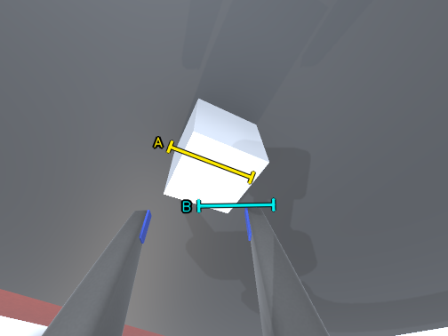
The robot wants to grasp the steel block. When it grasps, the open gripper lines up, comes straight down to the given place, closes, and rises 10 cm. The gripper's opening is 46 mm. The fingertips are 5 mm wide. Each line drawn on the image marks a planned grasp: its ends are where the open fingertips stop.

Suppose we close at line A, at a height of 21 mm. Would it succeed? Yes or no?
Yes
